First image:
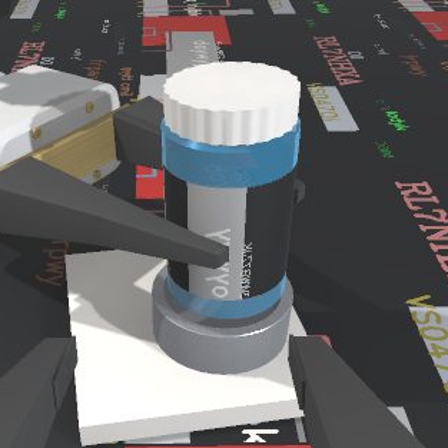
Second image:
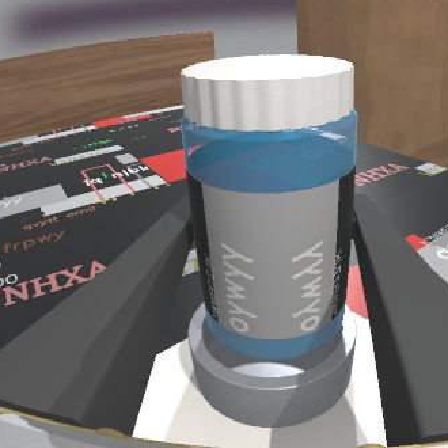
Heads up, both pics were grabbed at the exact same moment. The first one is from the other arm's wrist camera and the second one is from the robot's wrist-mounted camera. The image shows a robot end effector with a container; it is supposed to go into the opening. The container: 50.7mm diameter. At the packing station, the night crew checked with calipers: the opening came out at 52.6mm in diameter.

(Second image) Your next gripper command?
Swing the container's top 2° away from the camera, pivoting on its lower end. Move the container 1.4 mm left and 2.4 mm towards the camera. Then guide it straight in.
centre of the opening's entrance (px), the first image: (222, 288)
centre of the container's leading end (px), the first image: (225, 285)
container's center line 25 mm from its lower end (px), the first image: (227, 236)
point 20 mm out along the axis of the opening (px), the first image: (224, 252)
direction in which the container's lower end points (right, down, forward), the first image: [0.05, 0.78, 0.63]
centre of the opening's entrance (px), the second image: (272, 325)
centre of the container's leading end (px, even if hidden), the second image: (275, 312)
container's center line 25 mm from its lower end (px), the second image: (273, 257)
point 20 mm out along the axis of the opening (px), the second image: (270, 282)
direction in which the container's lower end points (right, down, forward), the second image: [0.04, 0.92, 0.40]
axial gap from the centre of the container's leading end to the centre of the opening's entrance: 4.0 mm
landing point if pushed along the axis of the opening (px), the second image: (275, 320)
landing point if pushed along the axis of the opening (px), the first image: (225, 292)
